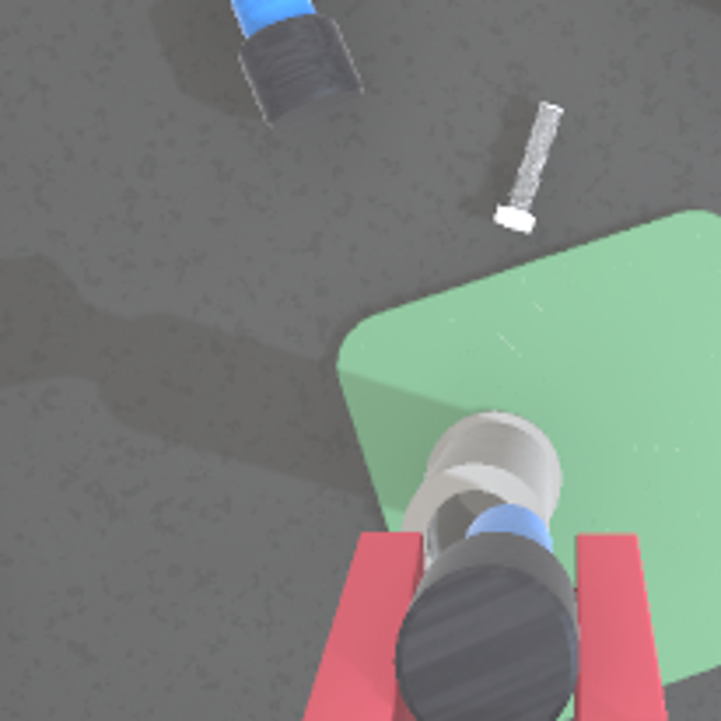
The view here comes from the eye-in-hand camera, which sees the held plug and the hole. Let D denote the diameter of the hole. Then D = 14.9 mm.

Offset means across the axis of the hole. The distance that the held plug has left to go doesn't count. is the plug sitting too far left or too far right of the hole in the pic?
too far right
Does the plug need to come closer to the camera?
No.
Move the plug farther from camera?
Yes
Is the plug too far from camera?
No
